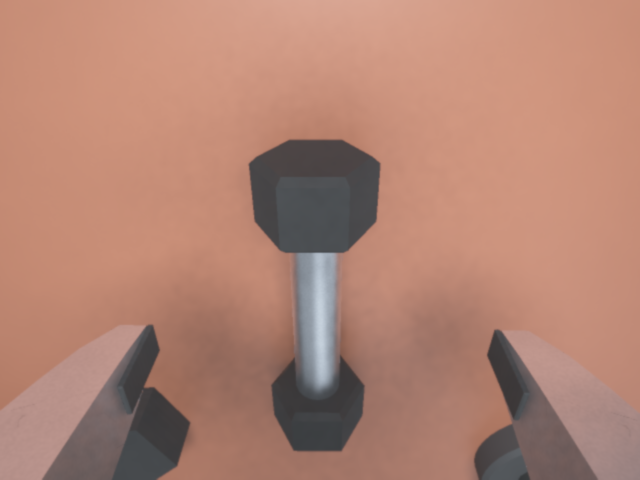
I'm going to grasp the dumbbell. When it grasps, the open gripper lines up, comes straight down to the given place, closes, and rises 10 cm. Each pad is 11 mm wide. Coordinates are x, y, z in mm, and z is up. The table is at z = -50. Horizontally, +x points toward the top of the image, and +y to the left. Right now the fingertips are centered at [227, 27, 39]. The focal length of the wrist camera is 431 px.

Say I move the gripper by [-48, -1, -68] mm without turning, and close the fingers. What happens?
It's held firmly, and lifts cleanly.

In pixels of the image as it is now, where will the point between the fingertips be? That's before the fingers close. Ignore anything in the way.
[325, 309]

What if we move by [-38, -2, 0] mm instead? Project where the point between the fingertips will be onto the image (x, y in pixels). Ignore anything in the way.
[327, 418]

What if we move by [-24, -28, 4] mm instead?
[407, 401]

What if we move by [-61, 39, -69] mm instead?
[249, 327]

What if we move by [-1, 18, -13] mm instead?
[270, 313]

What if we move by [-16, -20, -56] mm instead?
[369, 272]

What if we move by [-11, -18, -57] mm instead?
[365, 261]

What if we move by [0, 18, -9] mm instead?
[266, 318]

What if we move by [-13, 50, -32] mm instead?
[193, 300]
